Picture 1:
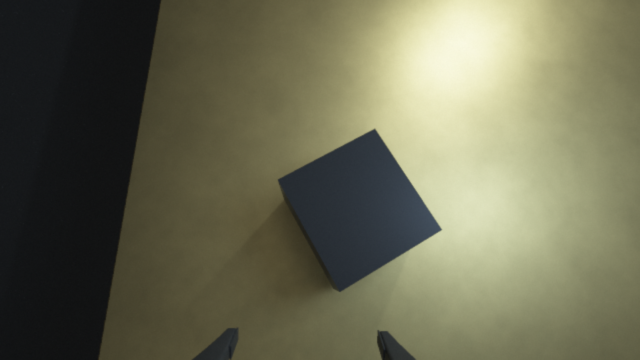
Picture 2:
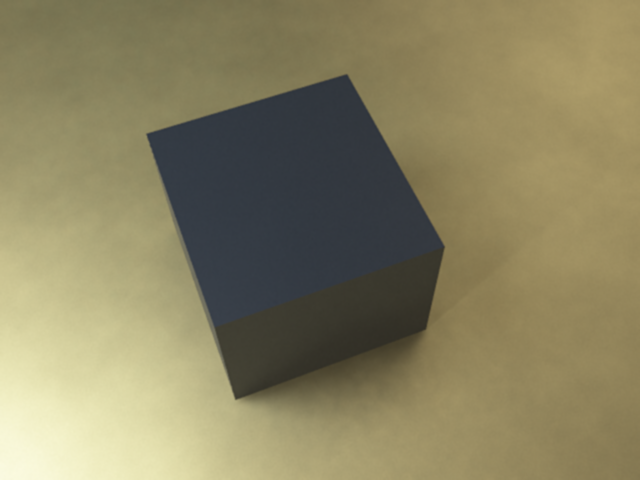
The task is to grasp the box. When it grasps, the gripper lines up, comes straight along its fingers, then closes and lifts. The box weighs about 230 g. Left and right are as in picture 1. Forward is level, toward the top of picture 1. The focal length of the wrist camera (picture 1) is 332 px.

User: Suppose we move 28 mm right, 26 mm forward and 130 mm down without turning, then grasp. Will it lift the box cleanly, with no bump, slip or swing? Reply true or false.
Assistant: false

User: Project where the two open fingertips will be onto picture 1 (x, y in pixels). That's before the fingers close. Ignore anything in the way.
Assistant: [302, 277] and [378, 279]

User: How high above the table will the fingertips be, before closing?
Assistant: 62 mm

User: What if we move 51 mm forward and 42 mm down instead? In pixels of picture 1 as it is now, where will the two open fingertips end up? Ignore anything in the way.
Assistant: [257, 236] and [360, 239]

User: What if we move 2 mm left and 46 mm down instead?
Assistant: [251, 321] and [360, 323]

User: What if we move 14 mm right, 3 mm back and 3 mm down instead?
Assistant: [268, 339] and [404, 341]

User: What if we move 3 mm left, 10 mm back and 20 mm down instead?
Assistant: [238, 348] and [364, 351]
